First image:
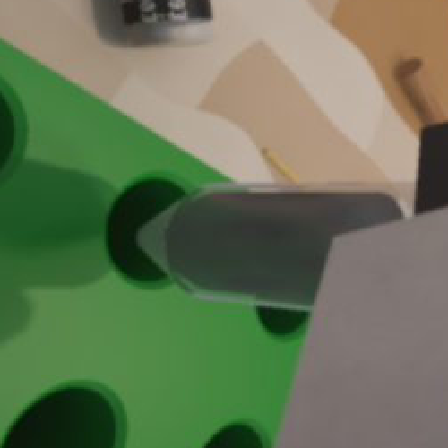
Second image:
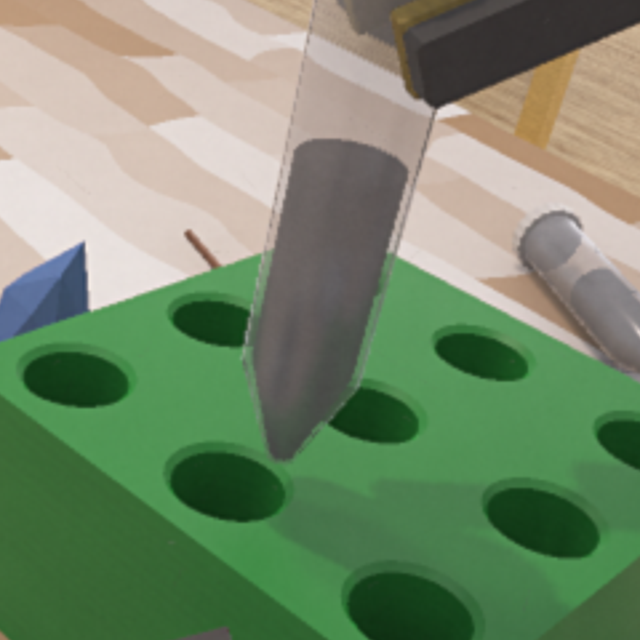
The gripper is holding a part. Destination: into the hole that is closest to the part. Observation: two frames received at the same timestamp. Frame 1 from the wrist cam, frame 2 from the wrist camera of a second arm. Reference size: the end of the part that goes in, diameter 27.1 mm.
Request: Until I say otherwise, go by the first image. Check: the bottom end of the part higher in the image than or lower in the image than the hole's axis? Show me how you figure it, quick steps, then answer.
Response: Tip at x=148, y=237, hole at x=159, y=229
Gap along the axis ≈ 10.6 mm
Pushed straight in, it lands at x=122, y=236
Its miss has a component of 7.8 px down in the image
Scale that way ≈ 3.79 px/mm
Offset = 7.8 / 3.79 = 2.1 mm
Final answer: Lower
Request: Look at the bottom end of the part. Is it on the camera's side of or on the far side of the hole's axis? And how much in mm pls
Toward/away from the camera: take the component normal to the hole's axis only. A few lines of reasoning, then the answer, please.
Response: The first image: tip at x=148, y=237, hole at x=159, y=229
The second image: tip at x=280, y=456, hole at x=228, y=480
Let g be the gap along the axis, d the offset away from the first image's camera, and s the offset downward in the first image
s ≈ 2.1 mm
In the first image it looks -2.2 mm out along the axis: 0.6 g + 0.8 d - 0.01 s = -2.2
In the second image it looks 10.7 mm across the axis (right is positive): -0.96 d + 0.29 s = 10.7
Solving: g = 10.4 mm, d = -10.5 mm
Final answer: Camera's side, 10.5 mm
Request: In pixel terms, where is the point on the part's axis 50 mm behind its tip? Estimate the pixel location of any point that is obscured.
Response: x=297, y=244
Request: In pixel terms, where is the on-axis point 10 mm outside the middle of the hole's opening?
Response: x=183, y=230
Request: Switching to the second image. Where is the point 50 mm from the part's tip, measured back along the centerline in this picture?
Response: x=327, y=262
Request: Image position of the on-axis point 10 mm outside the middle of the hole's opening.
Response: x=236, y=446
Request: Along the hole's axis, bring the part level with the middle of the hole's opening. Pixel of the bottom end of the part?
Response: x=271, y=491
